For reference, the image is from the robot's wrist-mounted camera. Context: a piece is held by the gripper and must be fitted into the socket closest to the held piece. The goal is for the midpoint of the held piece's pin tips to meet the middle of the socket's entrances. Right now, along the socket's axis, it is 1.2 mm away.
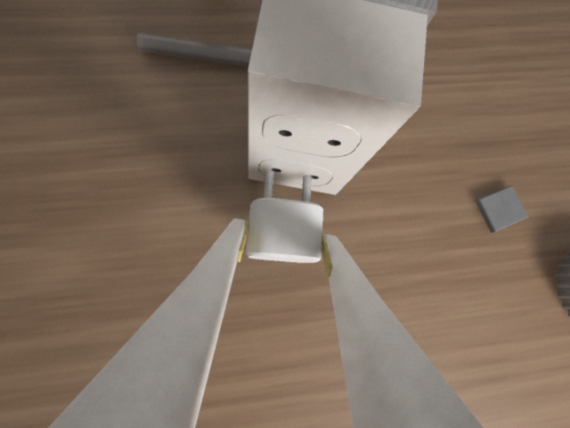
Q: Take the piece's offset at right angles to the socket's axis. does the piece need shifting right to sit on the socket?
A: yes

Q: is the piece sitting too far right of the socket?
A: no

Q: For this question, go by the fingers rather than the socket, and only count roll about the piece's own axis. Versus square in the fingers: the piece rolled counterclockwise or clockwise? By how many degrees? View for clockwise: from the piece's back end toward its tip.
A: clockwise, 5 degrees

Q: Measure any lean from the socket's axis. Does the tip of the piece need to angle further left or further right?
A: Further right

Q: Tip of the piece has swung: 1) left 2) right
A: 1

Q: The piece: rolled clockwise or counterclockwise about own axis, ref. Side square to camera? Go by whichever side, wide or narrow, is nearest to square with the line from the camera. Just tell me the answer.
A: clockwise

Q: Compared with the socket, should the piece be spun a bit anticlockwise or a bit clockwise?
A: anticlockwise

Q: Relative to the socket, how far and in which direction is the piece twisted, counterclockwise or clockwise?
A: It's twisted 5° clockwise.
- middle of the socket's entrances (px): (295, 173)
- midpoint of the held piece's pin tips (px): (288, 173)
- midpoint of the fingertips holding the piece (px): (285, 230)
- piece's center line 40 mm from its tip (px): (283, 254)
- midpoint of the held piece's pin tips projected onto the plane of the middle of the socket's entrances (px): (289, 171)
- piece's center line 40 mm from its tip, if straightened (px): (275, 253)
